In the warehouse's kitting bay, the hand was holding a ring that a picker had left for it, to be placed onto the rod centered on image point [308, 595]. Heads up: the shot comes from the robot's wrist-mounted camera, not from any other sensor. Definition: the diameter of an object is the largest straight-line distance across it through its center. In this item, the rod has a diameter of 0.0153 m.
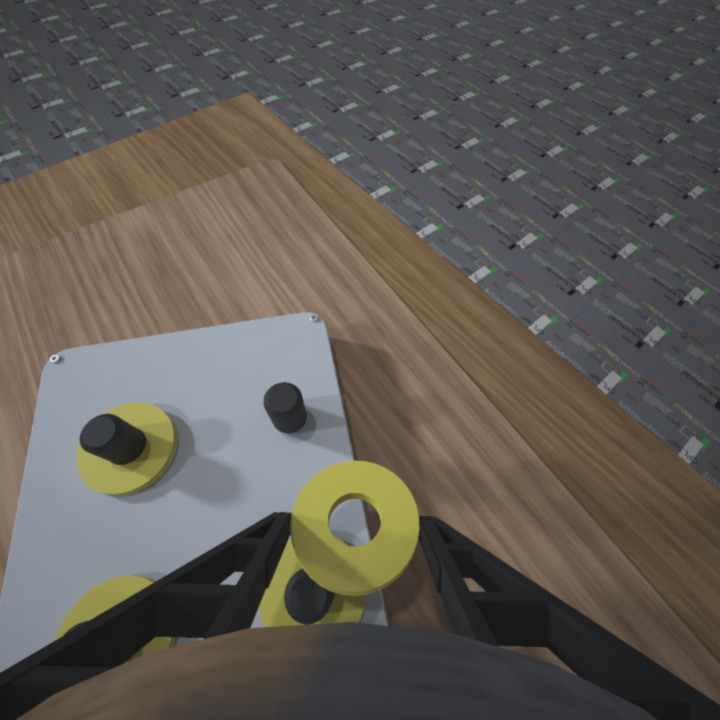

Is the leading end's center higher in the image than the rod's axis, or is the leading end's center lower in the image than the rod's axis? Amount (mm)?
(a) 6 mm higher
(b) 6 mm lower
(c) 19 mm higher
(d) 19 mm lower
c

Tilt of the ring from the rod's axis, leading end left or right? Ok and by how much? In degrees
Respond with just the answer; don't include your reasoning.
3 degrees right

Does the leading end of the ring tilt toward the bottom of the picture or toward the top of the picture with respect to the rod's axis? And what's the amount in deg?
17 degrees down
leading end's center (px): (355, 524)
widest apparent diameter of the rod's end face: 43 px
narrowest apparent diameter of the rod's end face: 36 px
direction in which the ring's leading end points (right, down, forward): [0.02, 0.70, 0.71]
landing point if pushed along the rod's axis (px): (353, 527)
